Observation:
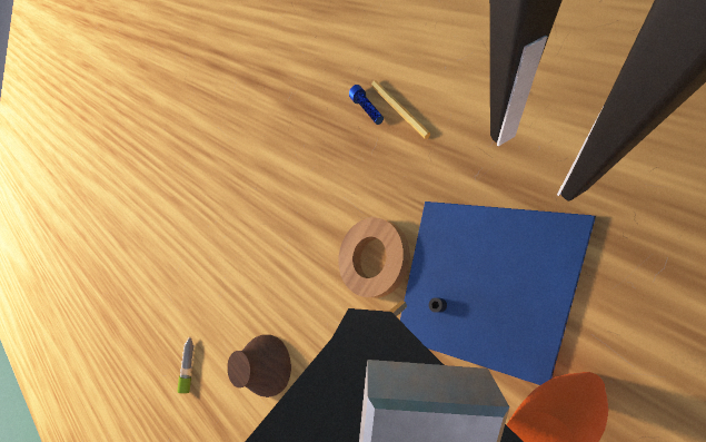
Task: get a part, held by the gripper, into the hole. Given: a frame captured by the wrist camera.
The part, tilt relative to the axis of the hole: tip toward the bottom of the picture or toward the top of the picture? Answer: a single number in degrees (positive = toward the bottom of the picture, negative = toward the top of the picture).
-18
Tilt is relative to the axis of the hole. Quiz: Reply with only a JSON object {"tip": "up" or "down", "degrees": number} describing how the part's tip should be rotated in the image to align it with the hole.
{"tip": "down", "degrees": 18}
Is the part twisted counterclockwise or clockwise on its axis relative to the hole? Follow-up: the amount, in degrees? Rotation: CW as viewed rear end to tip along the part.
Unclear from this view: probably between 32° clockwise and 3° counterclockwise. I'd look again from closer, or from another side.
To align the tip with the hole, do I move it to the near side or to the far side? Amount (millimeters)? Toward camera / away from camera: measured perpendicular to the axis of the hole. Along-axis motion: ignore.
3.1 mm to the far side
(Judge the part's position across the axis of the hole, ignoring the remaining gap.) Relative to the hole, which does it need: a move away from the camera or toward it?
away
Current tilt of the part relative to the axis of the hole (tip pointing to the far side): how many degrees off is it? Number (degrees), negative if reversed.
11
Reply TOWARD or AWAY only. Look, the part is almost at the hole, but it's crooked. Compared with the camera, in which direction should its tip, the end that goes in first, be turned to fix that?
TOWARD
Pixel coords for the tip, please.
(402, 305)
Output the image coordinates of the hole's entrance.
(435, 305)
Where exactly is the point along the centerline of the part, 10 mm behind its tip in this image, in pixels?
(394, 312)
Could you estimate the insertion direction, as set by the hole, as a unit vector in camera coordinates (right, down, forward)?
[0.58, 0.00, 0.81]
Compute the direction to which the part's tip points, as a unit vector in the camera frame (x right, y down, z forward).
[0.41, -0.32, 0.85]
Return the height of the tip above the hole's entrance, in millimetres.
38.8
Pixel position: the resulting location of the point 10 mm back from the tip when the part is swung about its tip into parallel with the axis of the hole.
(390, 304)
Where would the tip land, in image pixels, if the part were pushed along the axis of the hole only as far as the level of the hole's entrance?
(440, 306)
